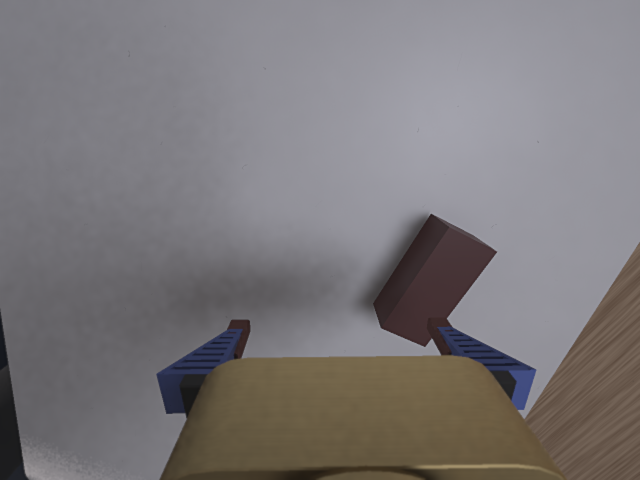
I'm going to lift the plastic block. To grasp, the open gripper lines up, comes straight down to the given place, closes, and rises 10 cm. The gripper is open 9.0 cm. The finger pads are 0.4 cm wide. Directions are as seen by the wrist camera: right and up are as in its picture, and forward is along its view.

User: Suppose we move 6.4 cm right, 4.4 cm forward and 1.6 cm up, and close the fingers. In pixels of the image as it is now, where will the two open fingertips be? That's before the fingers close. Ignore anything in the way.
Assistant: [363, 282] and [499, 280]

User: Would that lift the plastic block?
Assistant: Yes.

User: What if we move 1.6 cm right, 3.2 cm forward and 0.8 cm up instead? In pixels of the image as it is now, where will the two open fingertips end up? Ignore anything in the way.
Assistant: [289, 297] and [434, 295]

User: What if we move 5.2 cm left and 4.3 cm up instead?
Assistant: [148, 241] and [325, 239]

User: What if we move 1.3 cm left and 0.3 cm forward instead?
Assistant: [227, 323] and [400, 321]

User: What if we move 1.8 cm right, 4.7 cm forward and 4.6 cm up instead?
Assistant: [293, 236] and [428, 235]

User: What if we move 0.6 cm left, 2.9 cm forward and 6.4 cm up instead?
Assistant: [251, 205] and [399, 203]

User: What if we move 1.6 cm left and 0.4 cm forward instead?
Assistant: [222, 322] and [393, 321]

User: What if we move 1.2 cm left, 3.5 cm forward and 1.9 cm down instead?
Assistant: [243, 340] and [387, 338]
